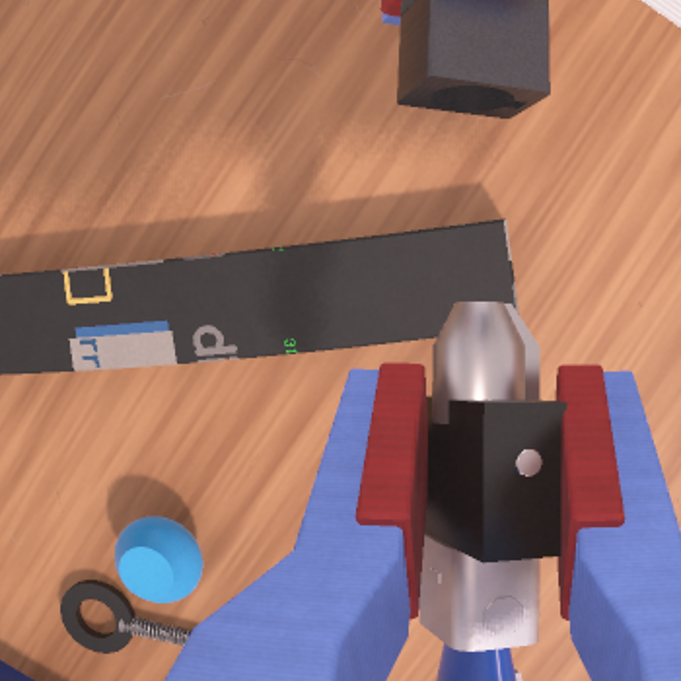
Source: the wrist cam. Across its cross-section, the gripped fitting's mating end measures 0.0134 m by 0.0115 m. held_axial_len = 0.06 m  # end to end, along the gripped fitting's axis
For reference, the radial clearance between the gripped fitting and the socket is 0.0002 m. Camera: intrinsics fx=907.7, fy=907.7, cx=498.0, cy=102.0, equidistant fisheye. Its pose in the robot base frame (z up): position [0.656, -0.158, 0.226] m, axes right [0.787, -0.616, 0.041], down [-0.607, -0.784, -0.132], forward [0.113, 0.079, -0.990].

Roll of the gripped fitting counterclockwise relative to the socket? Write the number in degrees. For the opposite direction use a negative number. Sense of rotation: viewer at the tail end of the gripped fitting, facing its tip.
+1
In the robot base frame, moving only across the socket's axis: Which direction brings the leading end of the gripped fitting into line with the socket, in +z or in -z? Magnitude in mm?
6.5 mm -z
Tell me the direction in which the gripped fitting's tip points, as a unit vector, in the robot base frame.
[0.62, 0.77, -0.17]
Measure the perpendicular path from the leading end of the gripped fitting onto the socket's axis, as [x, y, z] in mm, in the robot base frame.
[-1.7, -0.1, -6.5]
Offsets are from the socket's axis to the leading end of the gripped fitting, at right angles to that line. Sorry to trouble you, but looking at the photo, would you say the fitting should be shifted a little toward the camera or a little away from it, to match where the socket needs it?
away
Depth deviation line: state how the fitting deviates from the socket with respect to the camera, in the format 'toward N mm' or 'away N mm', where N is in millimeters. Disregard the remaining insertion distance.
toward 6.6 mm
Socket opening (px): (472, 98)
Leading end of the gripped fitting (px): (479, 303)
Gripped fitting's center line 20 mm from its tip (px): (478, 462)
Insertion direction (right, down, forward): [0.01, -0.96, 0.29]
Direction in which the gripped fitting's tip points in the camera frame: [0.01, -0.96, 0.29]
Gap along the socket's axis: 28.7 mm
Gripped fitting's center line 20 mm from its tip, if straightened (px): (478, 462)
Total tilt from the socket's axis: 0°
